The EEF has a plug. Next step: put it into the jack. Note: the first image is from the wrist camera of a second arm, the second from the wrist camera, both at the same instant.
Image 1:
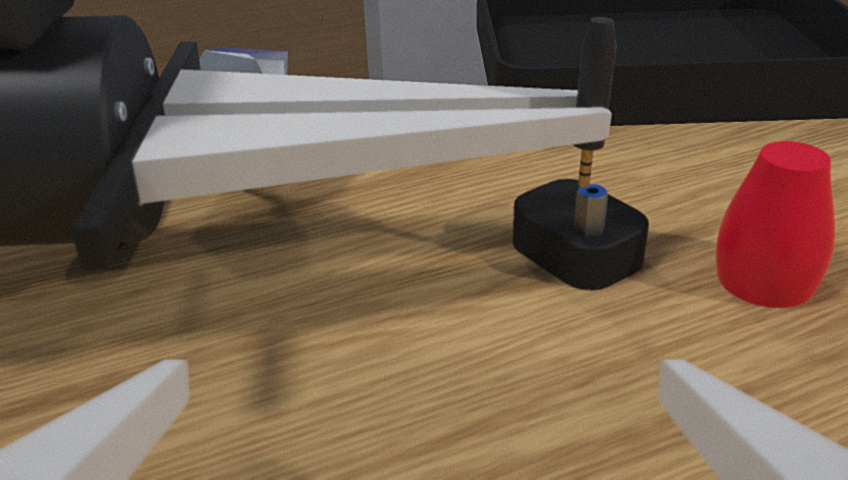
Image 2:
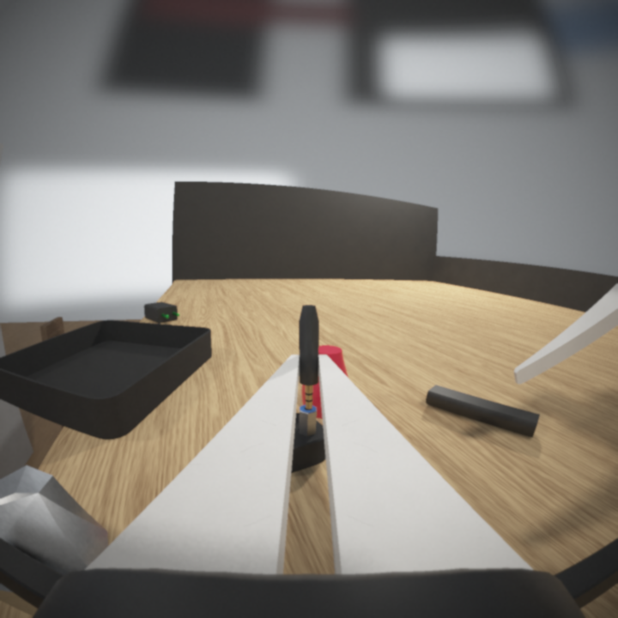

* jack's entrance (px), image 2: [308, 408]
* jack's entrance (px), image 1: [592, 190]
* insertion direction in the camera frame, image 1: [0.03, 0.84, 0.55]
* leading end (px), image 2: [308, 408]
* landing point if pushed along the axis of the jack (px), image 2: [308, 411]

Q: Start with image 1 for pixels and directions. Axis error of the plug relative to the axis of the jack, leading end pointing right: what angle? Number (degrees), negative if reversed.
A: -1
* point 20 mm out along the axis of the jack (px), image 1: [598, 130]

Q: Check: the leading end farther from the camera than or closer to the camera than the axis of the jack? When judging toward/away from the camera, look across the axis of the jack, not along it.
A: closer

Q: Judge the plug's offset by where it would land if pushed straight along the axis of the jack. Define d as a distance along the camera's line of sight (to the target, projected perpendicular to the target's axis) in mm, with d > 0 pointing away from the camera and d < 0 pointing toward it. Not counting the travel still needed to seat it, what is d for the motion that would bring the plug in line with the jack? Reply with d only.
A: 1
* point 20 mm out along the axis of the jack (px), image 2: [309, 372]

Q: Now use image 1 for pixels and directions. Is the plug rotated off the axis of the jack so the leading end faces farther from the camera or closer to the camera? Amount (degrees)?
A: closer, 3°

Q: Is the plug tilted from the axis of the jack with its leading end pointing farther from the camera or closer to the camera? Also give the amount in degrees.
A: closer, 3°
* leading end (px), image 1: [583, 186]

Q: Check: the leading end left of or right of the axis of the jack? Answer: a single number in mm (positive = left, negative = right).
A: 3

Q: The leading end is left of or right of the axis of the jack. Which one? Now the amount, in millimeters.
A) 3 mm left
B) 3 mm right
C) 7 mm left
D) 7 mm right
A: A
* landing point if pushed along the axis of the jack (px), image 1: [583, 192]
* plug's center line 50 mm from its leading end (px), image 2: [308, 306]

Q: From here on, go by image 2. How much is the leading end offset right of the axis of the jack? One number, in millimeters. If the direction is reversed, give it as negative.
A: 0
